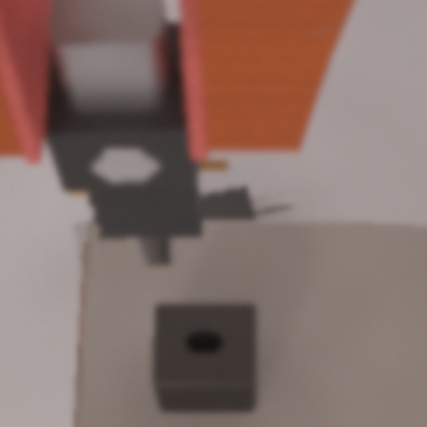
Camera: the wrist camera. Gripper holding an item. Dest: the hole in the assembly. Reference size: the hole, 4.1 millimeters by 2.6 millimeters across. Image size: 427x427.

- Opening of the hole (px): (204, 342)
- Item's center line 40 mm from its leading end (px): (111, 36)
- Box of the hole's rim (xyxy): [185, 331, 223, 353]
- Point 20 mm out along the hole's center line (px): (195, 262)
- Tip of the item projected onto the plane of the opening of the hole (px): (165, 299)
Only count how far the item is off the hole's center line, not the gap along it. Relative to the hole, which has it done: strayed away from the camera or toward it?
away
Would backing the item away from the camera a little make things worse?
Yes
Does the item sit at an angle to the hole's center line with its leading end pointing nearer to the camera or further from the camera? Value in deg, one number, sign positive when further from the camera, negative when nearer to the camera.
+2
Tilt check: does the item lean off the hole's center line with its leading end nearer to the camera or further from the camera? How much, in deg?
Further, 2°
